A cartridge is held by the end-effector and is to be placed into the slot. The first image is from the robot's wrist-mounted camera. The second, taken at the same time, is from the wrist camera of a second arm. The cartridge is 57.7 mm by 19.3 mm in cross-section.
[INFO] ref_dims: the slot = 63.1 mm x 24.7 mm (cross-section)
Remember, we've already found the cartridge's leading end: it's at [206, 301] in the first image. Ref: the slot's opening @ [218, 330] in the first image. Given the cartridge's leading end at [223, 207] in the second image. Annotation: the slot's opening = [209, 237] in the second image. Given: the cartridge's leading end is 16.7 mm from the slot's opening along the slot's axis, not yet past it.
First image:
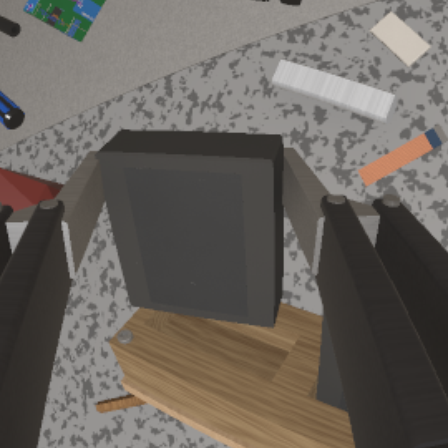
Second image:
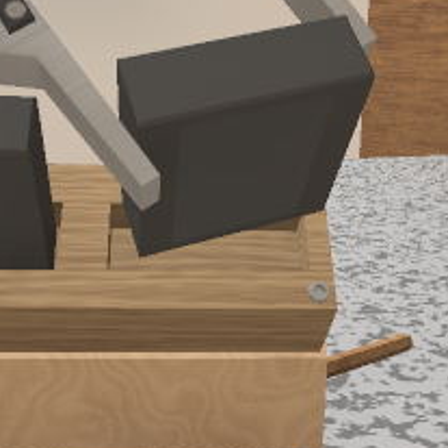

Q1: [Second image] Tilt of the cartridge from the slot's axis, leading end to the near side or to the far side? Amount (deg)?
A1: far side, 6°
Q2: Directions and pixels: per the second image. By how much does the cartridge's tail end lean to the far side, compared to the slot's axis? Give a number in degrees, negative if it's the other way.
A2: -6
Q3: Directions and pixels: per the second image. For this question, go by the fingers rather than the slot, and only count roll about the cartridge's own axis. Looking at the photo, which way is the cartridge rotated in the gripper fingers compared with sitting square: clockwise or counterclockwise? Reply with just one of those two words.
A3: clockwise
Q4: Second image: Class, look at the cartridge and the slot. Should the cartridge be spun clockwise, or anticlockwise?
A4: clockwise
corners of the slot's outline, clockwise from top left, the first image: [175, 287], [299, 335], [271, 381], [142, 324]
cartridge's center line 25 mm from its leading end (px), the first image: [200, 252]
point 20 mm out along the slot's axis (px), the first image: [212, 298]
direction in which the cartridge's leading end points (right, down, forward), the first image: [0.11, 0.84, 0.54]
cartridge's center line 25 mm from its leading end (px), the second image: [231, 164]
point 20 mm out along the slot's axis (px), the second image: [213, 201]
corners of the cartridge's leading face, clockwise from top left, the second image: [125, 204], [299, 162], [319, 210], [141, 255]
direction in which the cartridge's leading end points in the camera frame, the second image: [-0.12, 0.47, 0.87]
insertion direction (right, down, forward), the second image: [-0.11, 0.56, 0.82]
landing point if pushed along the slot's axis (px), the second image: [219, 237]
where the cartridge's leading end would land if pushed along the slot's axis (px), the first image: [211, 328]
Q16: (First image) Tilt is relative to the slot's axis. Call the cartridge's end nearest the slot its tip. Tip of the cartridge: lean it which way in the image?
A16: Right
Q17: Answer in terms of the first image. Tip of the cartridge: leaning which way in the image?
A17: Left
